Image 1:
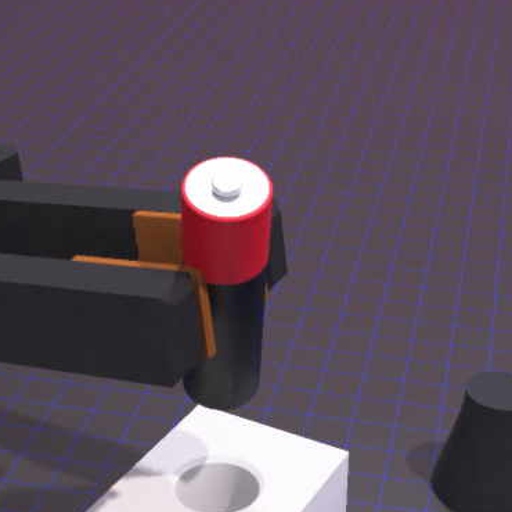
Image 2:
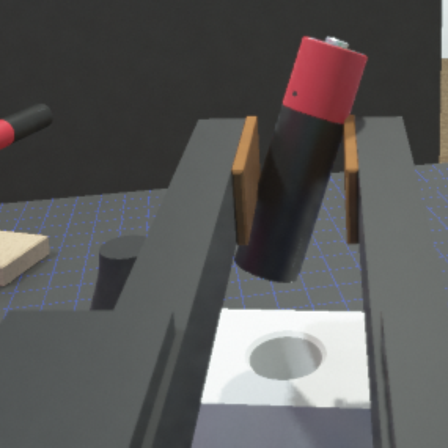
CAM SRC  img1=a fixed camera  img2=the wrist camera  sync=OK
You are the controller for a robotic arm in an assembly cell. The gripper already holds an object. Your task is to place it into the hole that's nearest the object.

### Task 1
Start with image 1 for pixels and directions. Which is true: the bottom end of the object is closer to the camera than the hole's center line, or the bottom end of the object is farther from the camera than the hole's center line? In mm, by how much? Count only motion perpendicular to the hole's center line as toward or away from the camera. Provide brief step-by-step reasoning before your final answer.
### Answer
Image 1: tip at [220, 379], hole at [217, 483]
Image 2: tip at [265, 269], hole at [285, 353]
Let g be the gap along the axis, d the offset away from image 1's camera, and s the offset to the right in image 1
s ≈ 0.8 mm
In image 1 it looks 18.7 mm out along the axis: 0.8 g + 0.6 d = 18.7
In image 2 it looks -3.7 mm across the axis (right is positive): -0.92 d - 0.38 s = -3.7
Solving: g = 20.6 mm, d = 3.7 mm
=> Farther, 3.7 mm
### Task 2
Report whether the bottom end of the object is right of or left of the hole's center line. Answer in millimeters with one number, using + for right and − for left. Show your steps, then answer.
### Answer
Tip at [220, 379], hole at [217, 483]
Gap along the axis ≈ 20.7 mm
Pushed straight in, it lands at [221, 472]
Its miss has a component of 4.3 px right
Scale that way ≈ 5.25 px/mm
Offset = 4.3 / 5.25 = 0.8 mm
=> 0.8
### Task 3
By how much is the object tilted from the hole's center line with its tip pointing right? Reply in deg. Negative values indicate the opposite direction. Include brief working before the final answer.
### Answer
Tip at [220, 379]
50 mm back along its center line: [227, 186]
If it were straight, that would be at [219, 125]
The difference has a component of 6.8 px right
At about 6.17 px/mm, that's 6.8 / 6.17 = 1.1 mm
Its upper end leans asin(1.1 / 50) = 1° that way, so its tip points left
=> -1
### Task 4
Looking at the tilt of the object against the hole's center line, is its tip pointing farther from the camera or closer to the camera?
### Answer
Farther
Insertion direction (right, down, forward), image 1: [0.00, 0.91, 0.42]
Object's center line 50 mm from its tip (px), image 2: [335, 45]
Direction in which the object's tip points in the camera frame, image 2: [-0.30, 0.95, 0.02]
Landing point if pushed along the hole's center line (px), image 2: [269, 356]
